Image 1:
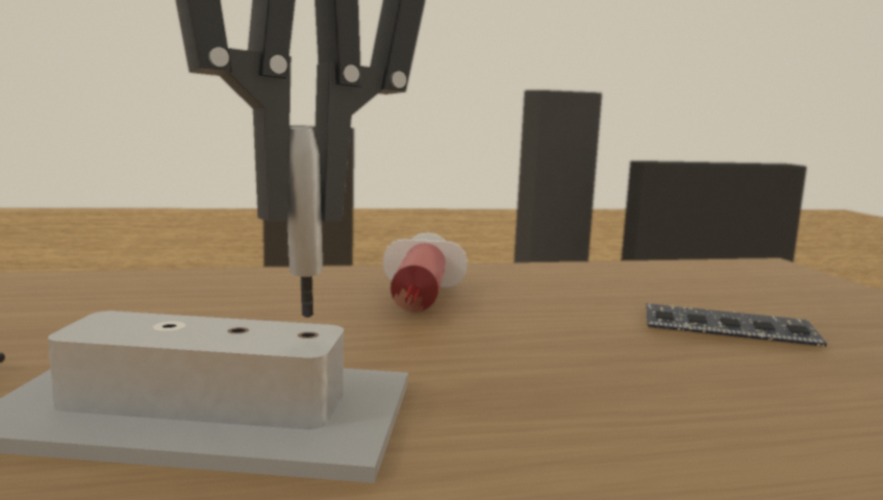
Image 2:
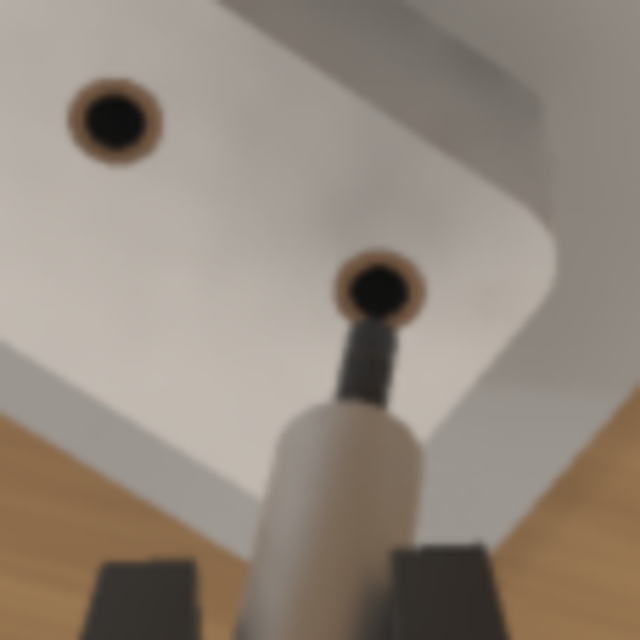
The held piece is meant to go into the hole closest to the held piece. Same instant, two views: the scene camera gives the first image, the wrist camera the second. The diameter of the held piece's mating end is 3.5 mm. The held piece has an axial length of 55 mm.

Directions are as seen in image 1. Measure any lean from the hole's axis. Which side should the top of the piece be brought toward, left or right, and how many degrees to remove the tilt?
Right, 2°

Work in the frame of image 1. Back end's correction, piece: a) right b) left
a

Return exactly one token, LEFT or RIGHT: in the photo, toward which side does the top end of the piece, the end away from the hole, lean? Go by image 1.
LEFT

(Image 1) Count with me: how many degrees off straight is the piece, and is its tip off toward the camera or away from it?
6 degrees, away from the camera.
